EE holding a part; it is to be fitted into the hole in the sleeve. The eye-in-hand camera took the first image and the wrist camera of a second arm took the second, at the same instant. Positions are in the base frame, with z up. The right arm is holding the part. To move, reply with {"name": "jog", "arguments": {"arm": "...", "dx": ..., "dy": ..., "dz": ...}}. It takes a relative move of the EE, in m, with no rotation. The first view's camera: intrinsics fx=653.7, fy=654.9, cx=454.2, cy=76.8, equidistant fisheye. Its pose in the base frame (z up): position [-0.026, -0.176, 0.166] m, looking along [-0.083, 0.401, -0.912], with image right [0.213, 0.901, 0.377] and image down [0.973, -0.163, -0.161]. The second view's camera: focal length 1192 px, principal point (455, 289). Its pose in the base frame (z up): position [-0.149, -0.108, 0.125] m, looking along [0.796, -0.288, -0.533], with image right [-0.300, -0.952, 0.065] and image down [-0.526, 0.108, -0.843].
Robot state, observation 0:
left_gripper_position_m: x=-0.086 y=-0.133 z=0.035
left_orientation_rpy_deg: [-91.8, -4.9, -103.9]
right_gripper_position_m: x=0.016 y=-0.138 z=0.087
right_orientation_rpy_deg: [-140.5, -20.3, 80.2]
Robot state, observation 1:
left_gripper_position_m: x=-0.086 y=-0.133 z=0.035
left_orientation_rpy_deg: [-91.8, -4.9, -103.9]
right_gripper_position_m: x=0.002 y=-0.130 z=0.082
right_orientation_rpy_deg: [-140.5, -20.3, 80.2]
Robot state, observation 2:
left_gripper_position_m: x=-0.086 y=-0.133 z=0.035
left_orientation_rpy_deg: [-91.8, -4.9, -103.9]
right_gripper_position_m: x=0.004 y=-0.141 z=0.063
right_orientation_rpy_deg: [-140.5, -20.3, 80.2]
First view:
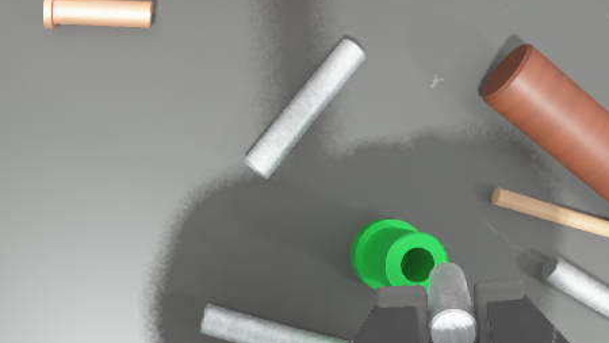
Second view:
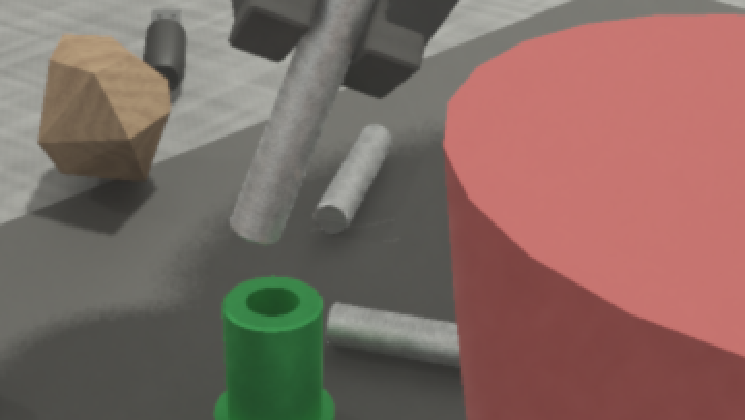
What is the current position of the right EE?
x=0.004 y=-0.141 z=0.063
